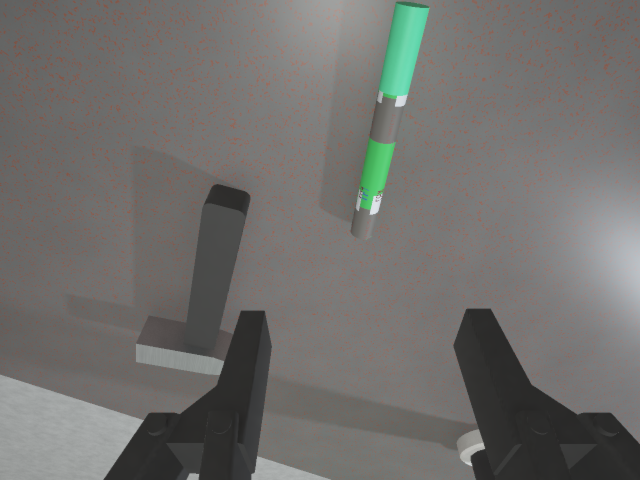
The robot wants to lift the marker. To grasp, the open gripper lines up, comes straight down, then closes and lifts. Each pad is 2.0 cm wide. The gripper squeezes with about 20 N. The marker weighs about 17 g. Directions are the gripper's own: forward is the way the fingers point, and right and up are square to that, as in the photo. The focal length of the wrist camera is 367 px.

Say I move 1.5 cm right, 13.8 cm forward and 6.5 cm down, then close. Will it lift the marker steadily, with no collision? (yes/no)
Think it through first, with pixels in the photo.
Open fingertips: (323, 225) and (407, 224)
Their height above the table: 0.4 cm
Way in: clear.
The fingers overlap it by 1.2 cm from their tips.
Width at the pads: 1.6 cm
Once gripped, the pads press on it head-on.
Weight: about 17 g
Center of mass: (381, 141), 6.5 cm horizontally from the middle of where it's gripped
The pads can hold that.
Answer: yes
